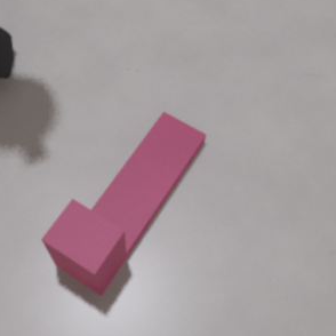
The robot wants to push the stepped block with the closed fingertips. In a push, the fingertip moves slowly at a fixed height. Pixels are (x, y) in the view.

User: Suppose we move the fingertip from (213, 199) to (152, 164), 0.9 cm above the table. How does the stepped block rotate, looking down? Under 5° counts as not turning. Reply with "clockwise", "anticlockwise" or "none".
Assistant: anticlockwise
